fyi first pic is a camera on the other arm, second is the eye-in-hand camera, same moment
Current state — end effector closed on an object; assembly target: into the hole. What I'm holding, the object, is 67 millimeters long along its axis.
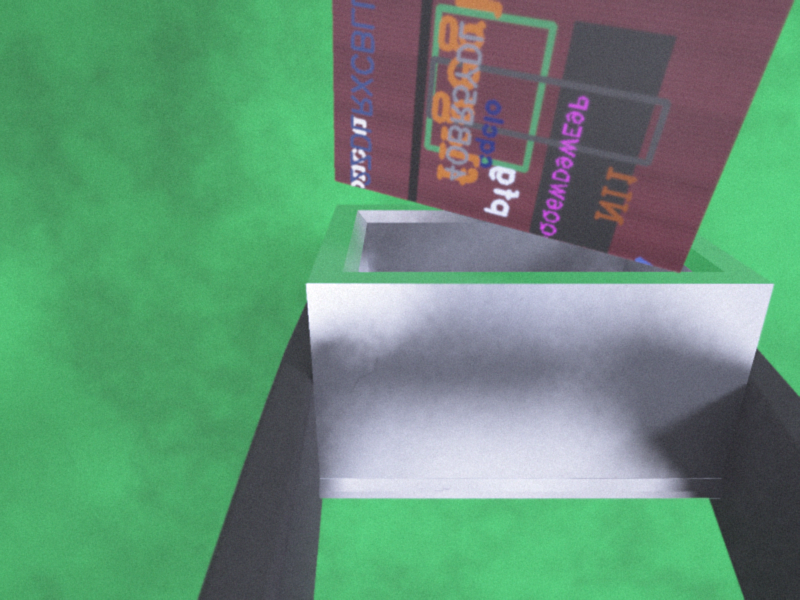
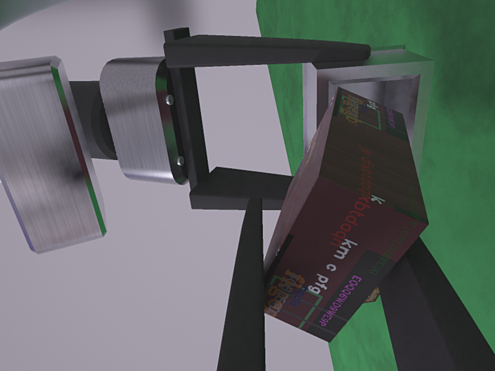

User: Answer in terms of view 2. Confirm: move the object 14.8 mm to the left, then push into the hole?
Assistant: No. That move goes the wrong way. Swing the object's tail end 14° to the right and 4° toward the top of the picture, pivoting on its leading end. Turn it 24° anticlockwise, as seen from its tail end. Shift the object 14.8 mm to the right. Then guide it straight in.
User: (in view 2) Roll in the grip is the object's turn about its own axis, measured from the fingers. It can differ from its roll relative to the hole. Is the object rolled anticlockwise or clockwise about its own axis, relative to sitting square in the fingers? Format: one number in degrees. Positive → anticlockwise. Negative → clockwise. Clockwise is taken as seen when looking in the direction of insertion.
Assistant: -18
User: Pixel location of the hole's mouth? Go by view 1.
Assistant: [513, 236]
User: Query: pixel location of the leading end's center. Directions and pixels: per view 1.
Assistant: [517, 186]
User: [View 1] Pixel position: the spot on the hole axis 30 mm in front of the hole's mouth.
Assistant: [527, 52]
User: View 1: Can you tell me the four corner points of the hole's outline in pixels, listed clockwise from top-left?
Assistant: [367, 212], [632, 212], [704, 267], [356, 267]
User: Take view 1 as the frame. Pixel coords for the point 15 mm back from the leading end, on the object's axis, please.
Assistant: [537, 82]
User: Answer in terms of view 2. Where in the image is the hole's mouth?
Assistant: [369, 146]
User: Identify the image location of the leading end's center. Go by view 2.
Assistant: [340, 153]
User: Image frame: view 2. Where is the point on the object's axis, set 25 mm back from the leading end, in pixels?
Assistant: [336, 185]
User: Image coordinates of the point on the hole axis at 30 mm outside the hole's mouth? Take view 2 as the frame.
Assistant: [392, 177]
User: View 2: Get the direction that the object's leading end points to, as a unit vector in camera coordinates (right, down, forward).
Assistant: [0.26, -0.50, 0.82]
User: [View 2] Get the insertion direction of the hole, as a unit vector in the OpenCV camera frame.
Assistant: [0.03, -0.45, 0.89]
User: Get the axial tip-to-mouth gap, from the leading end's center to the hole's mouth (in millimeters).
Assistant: 12.3
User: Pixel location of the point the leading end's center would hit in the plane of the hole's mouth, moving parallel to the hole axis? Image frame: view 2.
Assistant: [334, 142]
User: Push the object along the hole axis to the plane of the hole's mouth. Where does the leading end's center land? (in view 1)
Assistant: [511, 265]
